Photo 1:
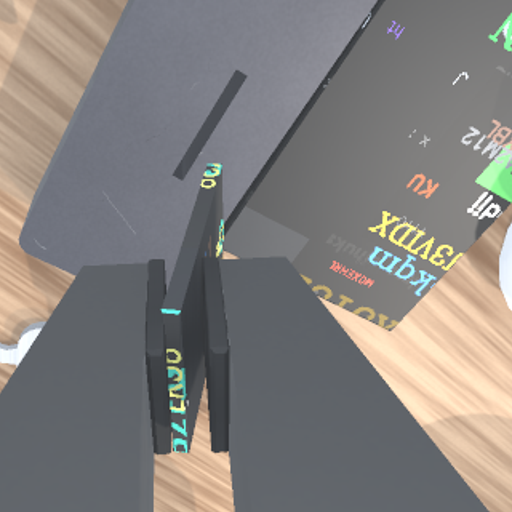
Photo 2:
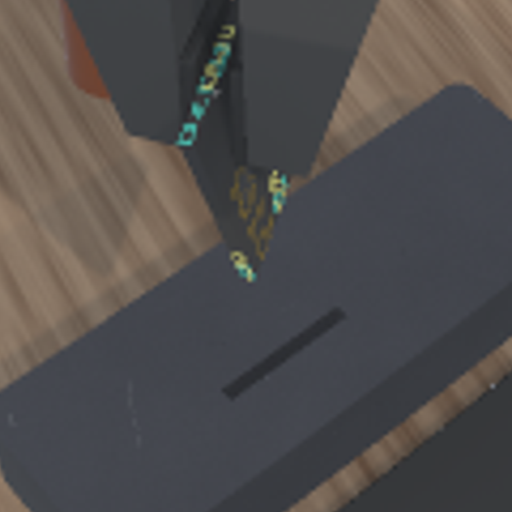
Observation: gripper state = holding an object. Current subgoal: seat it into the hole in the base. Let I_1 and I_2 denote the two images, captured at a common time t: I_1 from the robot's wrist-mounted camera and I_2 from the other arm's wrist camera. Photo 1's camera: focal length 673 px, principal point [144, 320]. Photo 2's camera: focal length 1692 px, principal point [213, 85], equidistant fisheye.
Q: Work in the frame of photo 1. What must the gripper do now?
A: Tilt the object's tail end 12.4° right and 4.0° closer to the camera, pivoting on its leading end. Roll it 32.4° clockwise, as seen from its tail end. Move the object 1.1 mm right and 1.4 mm closer to the camera. Then slide it straight in.
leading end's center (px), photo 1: [216, 234]
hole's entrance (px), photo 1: [208, 127]
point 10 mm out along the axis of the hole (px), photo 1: [210, 147]
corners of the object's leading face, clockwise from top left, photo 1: [207, 162], [222, 163], [223, 296], [210, 295]
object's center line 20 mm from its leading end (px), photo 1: [193, 322]
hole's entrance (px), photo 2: [285, 352]
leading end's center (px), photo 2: [274, 207]
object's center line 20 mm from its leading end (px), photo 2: [238, 122]
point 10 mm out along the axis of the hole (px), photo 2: [284, 319]
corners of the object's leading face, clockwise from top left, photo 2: [291, 138], [305, 139], [256, 280], [241, 278]
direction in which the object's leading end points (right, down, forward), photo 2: [0.26, 0.61, 0.75]
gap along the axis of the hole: 40.9 mm
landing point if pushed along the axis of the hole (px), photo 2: [276, 358]
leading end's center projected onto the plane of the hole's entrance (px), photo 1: [203, 135]
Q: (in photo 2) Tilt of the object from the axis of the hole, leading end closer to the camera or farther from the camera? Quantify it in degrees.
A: 1.4° farther
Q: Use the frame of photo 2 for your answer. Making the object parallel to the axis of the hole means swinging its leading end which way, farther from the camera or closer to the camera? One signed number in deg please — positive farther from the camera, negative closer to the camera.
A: -1.4
